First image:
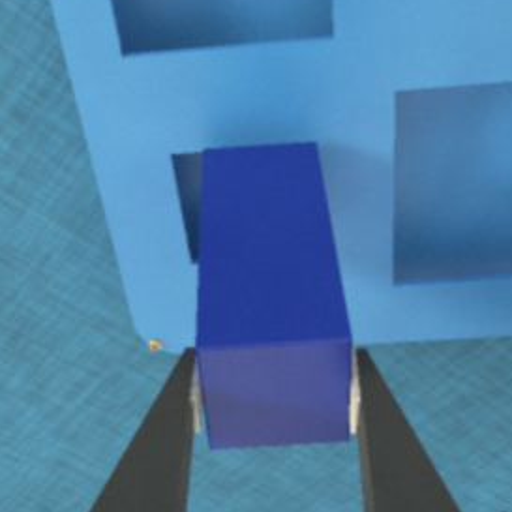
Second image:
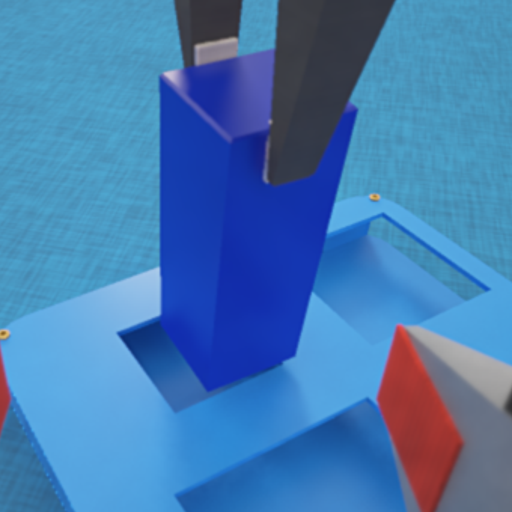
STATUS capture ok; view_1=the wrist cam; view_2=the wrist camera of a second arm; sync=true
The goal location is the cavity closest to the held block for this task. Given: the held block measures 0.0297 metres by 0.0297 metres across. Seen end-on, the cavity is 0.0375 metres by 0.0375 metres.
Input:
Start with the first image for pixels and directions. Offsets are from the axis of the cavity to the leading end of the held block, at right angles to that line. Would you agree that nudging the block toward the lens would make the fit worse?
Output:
Yes

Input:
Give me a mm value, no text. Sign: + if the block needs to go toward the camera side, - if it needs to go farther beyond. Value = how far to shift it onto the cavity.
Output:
-7.6

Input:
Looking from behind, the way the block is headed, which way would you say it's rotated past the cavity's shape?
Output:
Clockwise.

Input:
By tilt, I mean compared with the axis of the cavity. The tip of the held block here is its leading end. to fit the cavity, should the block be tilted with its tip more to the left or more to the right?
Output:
right

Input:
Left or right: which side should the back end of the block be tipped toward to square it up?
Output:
Left

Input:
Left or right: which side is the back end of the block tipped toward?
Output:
Right

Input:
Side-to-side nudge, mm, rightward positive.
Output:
-4.1 mm

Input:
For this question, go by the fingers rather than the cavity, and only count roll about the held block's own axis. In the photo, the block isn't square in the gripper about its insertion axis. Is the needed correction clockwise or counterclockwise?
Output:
Clockwise
